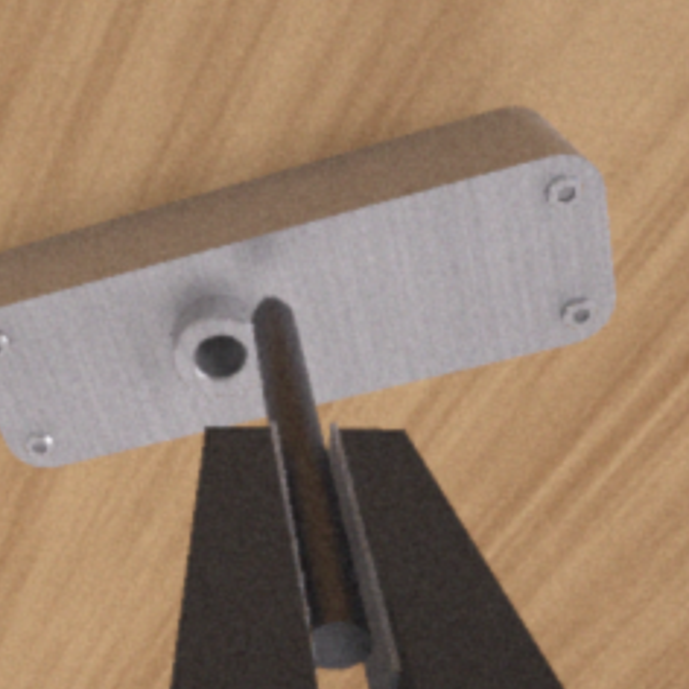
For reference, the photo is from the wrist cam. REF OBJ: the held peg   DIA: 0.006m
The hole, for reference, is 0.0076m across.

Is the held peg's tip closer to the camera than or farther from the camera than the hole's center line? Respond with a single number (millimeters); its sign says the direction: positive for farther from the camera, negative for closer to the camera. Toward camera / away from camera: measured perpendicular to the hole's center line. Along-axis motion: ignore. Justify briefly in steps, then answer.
Tip at (270, 306), hole at (220, 358)
Gap along the axis ≈ 1.5 mm
Pushed straight in, it lands at (269, 301)
Its miss has a component of 49.5 px closer to the camera
Scale that way ≈ 5.93 px/mm
Offset = 49.5 / 5.93 = 8.3 mm
Final answer: -8.3
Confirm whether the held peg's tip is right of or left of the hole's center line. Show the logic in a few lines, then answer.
Tip at (270, 306), hole at (220, 358)
Gap along the axis ≈ 1.5 mm
Pushed straight in, it lands at (269, 301)
Its miss has a component of 56.8 px right
Scale that way ≈ 6.98 px/mm
Offset = 56.8 / 6.98 = 8.1 mm
Final answer: right
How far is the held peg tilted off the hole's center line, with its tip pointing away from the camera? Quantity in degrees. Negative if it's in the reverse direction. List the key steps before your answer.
If it were straight, the held peg would be seen about 30° from end-on
It's seen about 30° from end-on
Its tail end leans 30 - 30 = 0°
Final answer: 0
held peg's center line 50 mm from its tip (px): (321, 563)
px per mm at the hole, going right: 6.8
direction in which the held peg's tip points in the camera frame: [0.04, -0.49, 0.87]
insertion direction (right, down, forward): [0.04, -0.49, 0.87]
